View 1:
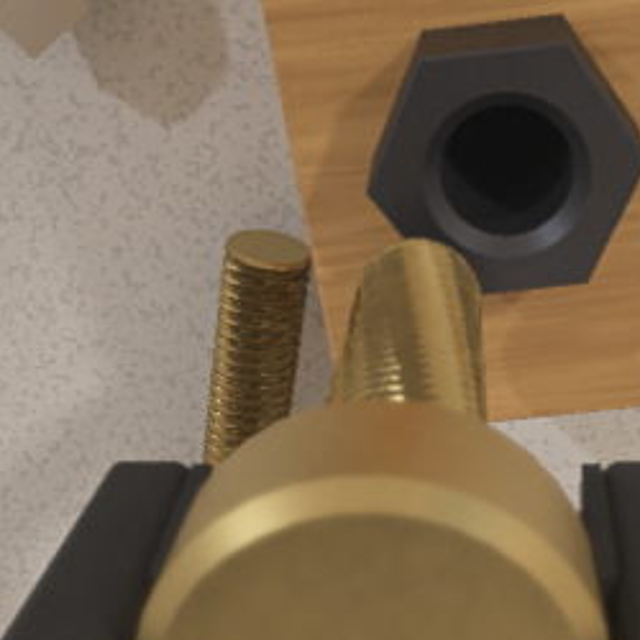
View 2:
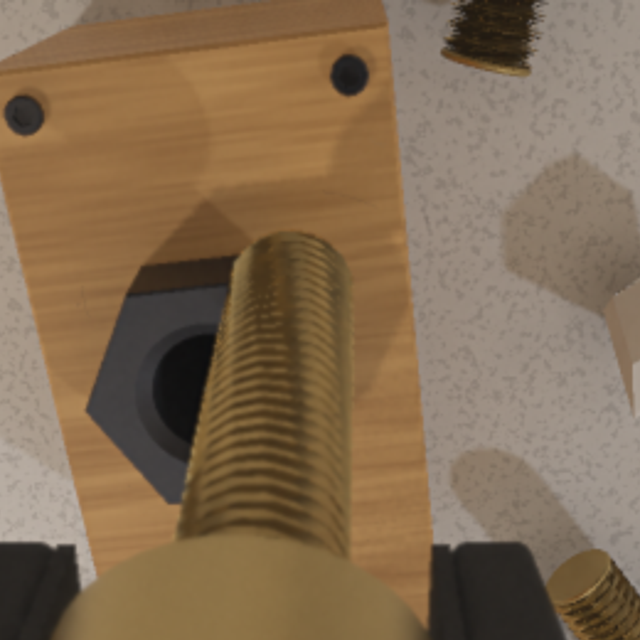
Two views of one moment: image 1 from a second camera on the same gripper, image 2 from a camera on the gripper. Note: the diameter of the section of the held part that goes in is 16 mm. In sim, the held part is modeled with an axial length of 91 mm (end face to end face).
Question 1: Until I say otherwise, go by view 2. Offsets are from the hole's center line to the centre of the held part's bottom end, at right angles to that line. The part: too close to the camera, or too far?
Too close

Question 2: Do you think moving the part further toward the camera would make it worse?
Yes

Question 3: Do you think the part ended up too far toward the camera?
Yes

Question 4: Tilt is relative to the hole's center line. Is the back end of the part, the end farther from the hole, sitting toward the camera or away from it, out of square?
Away from it

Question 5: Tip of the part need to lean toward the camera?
No

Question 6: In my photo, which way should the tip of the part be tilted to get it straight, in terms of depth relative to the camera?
Away from the camera

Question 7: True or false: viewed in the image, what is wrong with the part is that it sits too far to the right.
True
